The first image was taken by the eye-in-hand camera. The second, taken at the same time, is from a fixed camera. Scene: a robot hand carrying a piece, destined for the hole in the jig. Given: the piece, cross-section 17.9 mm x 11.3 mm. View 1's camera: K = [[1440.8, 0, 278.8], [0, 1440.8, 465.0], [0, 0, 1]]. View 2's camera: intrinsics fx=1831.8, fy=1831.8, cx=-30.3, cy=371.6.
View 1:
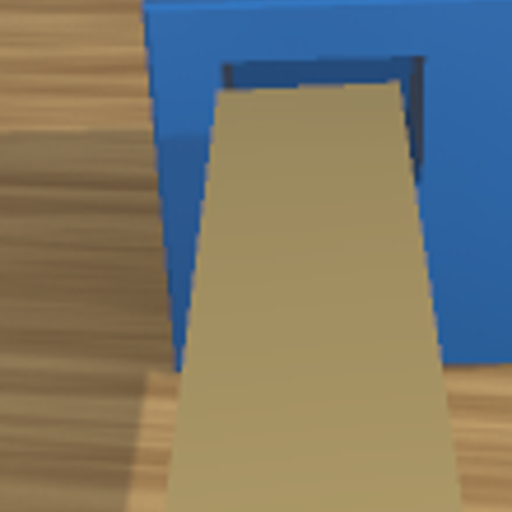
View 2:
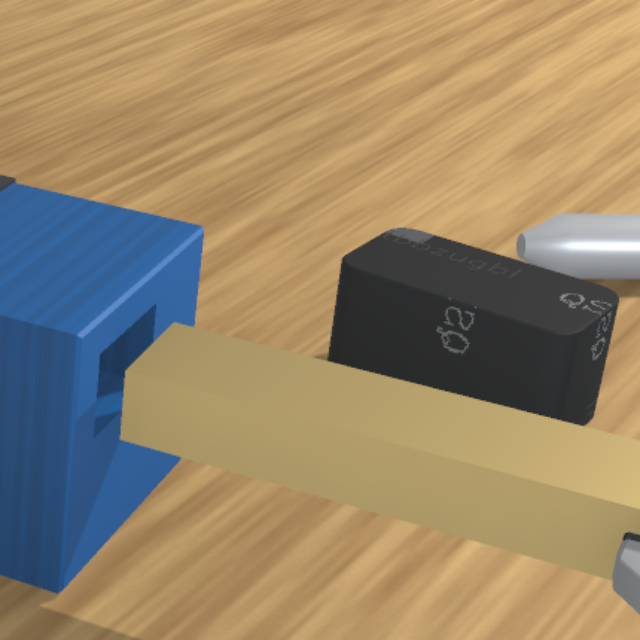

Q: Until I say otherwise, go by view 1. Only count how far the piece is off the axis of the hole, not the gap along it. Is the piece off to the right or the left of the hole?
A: It's off to the left.
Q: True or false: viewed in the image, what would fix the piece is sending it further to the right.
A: True
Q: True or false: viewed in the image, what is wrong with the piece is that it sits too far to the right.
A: False
